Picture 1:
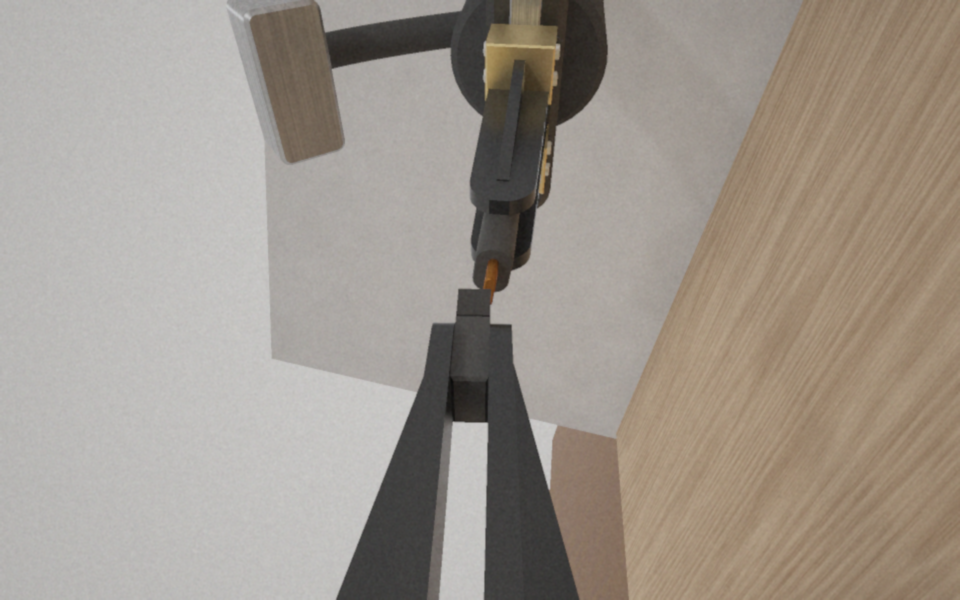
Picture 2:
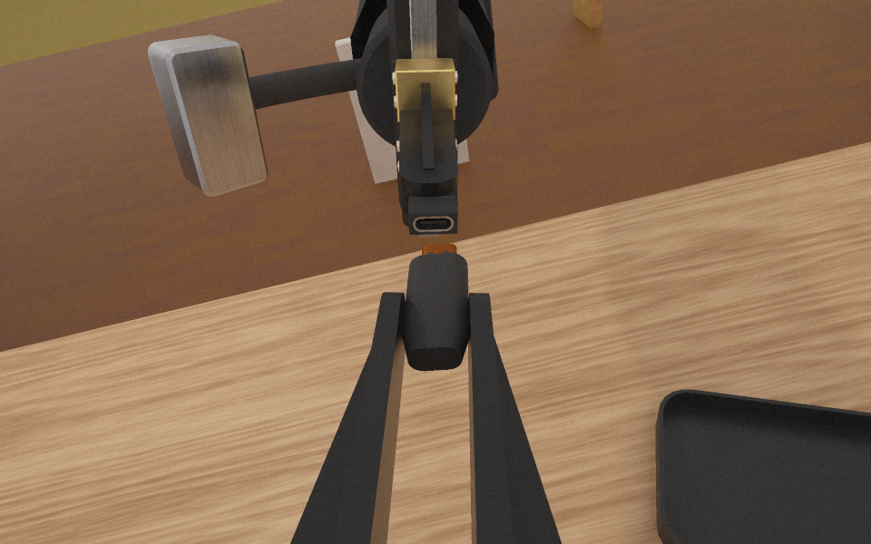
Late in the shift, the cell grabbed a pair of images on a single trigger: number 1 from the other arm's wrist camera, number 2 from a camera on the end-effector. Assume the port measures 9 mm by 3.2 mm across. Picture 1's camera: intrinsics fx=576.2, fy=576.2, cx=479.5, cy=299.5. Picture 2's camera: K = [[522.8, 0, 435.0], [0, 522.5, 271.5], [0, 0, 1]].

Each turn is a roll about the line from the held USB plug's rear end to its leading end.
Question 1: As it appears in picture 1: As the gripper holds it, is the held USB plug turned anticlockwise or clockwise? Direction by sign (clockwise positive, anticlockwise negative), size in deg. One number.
+7
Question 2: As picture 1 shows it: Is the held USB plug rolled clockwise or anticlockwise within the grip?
clockwise
